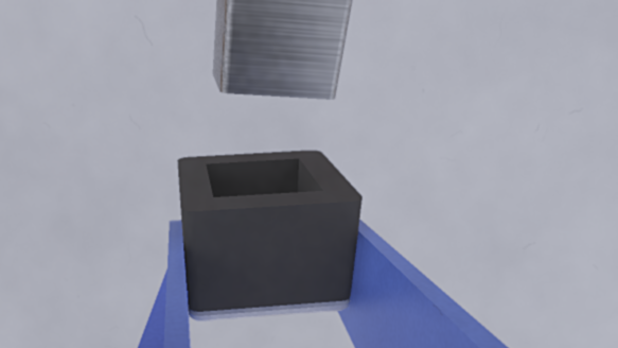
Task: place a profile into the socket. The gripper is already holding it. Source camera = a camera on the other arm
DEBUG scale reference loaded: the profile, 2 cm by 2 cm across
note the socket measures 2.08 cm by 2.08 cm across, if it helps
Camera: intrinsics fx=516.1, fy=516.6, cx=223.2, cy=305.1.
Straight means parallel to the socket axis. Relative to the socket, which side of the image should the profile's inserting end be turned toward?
Right
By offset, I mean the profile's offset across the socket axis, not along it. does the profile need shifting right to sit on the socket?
no
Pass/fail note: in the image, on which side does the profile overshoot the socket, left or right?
Right
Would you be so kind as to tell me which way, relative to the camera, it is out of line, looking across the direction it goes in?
Toward the camera
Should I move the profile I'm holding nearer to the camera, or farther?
I should move it farther.
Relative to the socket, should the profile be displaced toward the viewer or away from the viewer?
Away from the viewer
